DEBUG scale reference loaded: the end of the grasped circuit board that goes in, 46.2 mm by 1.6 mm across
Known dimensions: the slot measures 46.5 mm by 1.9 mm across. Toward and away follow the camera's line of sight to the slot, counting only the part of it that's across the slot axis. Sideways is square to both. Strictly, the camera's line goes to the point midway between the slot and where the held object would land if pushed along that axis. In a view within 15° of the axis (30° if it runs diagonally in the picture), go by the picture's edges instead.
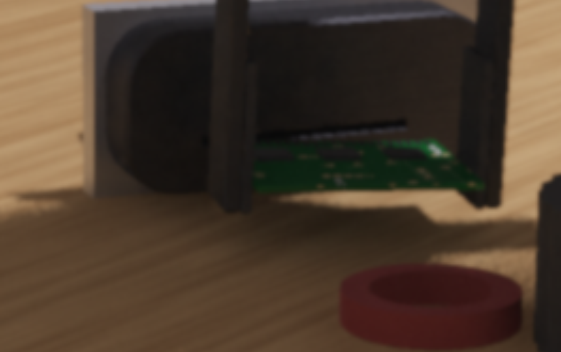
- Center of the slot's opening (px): (305, 132)
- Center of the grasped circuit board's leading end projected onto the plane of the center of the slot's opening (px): (306, 132)
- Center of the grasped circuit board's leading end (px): (327, 144)
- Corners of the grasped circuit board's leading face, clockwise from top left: (220, 142), (432, 139), (431, 147), (220, 149)
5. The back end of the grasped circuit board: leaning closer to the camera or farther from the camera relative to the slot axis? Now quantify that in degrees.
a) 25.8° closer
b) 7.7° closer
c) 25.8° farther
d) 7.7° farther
b
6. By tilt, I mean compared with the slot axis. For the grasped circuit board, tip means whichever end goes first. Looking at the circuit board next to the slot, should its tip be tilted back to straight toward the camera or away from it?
Its tip should be tilted back toward the camera.
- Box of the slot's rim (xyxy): [203, 119, 405, 145]
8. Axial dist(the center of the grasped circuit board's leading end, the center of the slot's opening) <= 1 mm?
No
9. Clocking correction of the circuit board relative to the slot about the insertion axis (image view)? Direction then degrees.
CCW 2.1 deg
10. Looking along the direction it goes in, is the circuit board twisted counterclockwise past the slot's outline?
No.
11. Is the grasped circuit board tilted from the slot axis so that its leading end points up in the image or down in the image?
Up
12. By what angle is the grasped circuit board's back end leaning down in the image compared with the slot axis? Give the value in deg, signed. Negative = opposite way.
4.5
